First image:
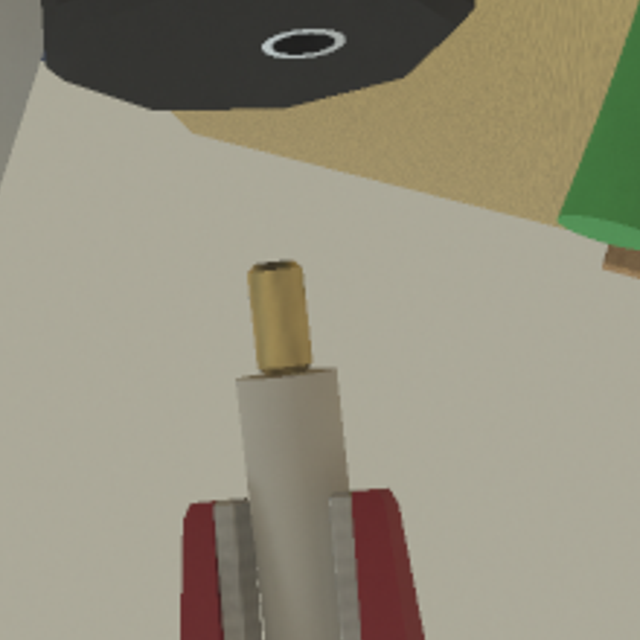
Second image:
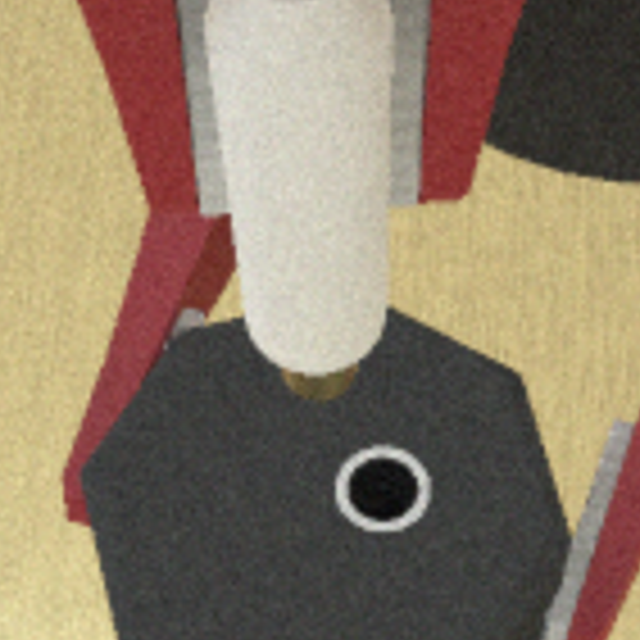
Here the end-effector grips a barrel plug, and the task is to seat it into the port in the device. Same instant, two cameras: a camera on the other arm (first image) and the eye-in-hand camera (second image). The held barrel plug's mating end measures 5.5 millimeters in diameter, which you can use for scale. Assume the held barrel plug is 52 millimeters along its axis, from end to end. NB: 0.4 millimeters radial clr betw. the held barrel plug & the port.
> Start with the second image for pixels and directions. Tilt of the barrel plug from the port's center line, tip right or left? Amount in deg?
Right, 1°
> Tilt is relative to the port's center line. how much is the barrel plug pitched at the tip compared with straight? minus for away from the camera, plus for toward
-8°
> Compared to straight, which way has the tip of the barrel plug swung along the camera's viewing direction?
Away from the camera
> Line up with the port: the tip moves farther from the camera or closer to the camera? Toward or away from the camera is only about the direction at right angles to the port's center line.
Farther
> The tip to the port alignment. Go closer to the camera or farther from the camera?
Farther
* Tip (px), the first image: (273, 262)
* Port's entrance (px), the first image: (303, 43)
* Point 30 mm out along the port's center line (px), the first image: (329, 350)
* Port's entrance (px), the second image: (382, 489)
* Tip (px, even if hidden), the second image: (319, 371)
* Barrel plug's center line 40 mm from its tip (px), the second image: (301, 75)
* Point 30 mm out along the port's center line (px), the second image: (389, 286)
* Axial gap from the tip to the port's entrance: 20.7 mm
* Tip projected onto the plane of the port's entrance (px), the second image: (323, 501)
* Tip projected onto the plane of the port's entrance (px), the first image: (257, 56)
